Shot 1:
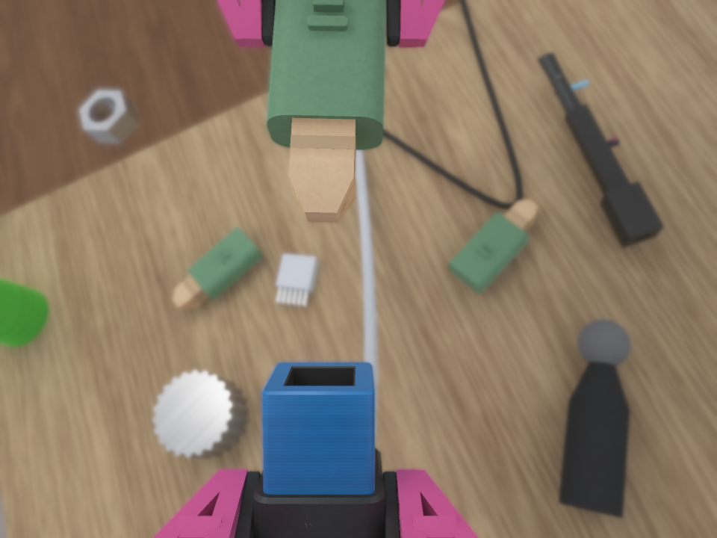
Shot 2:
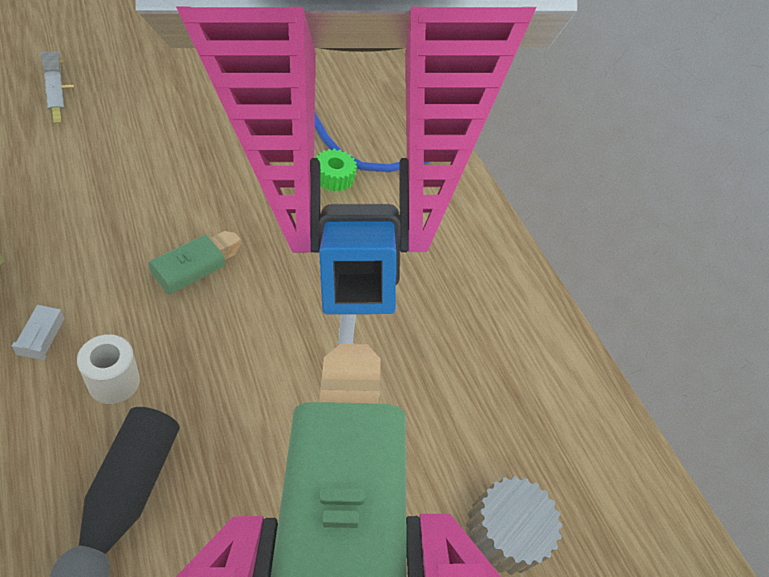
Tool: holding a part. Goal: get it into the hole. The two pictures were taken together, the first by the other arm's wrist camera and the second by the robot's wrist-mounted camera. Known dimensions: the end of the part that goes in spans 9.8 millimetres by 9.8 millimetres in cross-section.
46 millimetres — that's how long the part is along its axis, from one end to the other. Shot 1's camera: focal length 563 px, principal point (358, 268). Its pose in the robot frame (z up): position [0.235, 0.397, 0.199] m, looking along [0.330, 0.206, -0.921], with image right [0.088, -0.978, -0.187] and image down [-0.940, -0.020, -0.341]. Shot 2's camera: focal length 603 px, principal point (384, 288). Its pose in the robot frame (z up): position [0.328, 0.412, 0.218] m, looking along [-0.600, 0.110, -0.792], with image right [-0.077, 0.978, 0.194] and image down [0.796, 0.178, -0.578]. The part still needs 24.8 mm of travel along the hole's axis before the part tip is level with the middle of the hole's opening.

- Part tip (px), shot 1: (321, 217)
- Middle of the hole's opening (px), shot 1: (321, 375)
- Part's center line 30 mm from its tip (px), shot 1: (330, 49)
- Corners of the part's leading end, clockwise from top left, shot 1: (304, 212), (336, 212), (338, 223), (307, 222)
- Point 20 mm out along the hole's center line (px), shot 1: (320, 248)
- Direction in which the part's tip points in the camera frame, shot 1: [-0.03, 0.97, -0.24]
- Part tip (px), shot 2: (354, 352)
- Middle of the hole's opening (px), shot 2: (358, 282)
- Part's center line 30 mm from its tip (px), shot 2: (343, 513)
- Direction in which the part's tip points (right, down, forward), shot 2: [0.02, -0.74, 0.68]
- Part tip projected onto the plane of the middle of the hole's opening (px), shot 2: (357, 289)
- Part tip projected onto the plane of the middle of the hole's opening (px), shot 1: (322, 372)
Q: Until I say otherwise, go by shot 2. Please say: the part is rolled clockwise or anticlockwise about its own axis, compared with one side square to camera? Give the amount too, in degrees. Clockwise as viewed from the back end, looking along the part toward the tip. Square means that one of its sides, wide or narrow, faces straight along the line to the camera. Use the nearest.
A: Anticlockwise, 4°
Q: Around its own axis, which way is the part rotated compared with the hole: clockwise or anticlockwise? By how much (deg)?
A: Clockwise, 1°
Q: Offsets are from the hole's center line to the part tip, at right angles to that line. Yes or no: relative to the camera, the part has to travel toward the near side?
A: Yes
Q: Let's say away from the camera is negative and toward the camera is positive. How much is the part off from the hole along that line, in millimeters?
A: -1.6 mm
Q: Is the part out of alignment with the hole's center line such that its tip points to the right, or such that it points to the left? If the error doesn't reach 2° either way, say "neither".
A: neither
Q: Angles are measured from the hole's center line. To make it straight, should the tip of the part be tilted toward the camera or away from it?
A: The tip should be tilted 20° away from the camera.
